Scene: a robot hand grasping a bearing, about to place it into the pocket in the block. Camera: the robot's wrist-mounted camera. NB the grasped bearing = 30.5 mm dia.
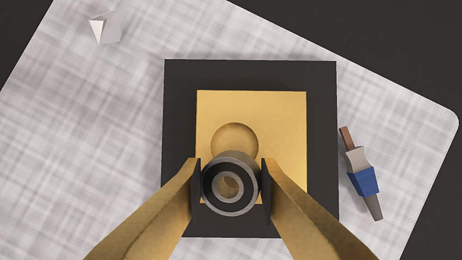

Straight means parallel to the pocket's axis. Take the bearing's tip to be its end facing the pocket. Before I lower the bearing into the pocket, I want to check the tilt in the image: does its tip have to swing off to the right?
No

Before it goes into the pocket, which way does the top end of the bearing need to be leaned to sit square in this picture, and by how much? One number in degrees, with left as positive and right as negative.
-14°

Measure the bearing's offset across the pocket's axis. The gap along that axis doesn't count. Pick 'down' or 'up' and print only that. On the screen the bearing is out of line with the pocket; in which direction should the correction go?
up

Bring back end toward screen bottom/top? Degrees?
Toward screen top, 15°

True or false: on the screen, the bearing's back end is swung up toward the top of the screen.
False

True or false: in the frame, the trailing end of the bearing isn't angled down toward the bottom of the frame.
False
